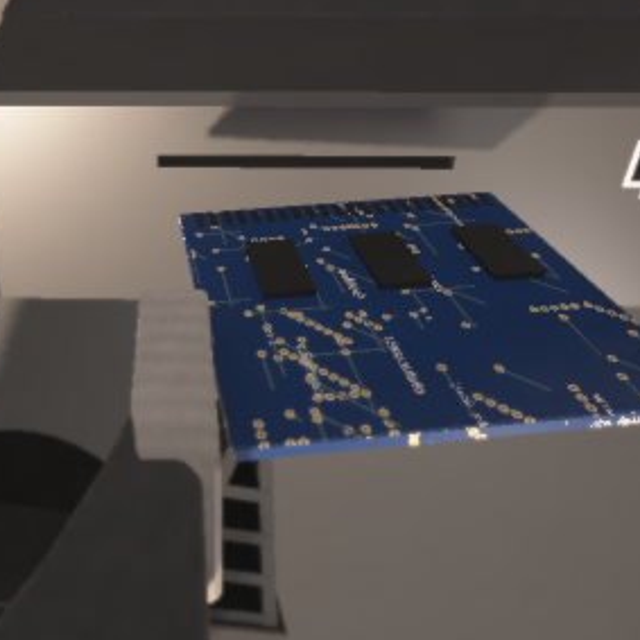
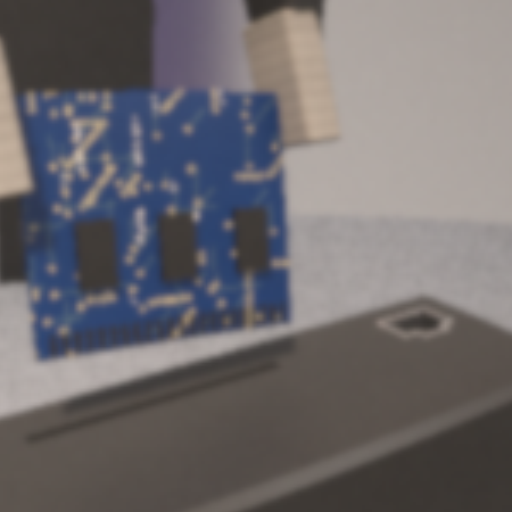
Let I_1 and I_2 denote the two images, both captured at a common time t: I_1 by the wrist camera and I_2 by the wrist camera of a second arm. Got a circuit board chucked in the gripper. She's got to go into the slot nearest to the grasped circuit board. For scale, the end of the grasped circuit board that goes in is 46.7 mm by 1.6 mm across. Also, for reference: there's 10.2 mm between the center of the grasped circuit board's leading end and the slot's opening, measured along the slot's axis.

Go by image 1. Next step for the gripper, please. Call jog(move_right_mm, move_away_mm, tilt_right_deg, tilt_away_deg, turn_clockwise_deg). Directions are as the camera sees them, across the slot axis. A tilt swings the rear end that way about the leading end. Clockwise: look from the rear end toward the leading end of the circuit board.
jog(-2.6, -1.5, -9, 7, 1)
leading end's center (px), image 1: (336, 206)
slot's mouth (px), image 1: (304, 161)
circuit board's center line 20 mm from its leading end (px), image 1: (392, 292)
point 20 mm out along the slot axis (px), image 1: (329, 251)
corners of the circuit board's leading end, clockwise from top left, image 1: (182, 213), (486, 191), (485, 200), (182, 222)
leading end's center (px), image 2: (173, 340)
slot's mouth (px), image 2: (160, 399)
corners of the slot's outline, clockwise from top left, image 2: (24, 436), (274, 361), (282, 366), (28, 443)
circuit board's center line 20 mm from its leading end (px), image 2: (164, 217)
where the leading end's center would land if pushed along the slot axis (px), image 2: (177, 396)
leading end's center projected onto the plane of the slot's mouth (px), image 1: (322, 164)
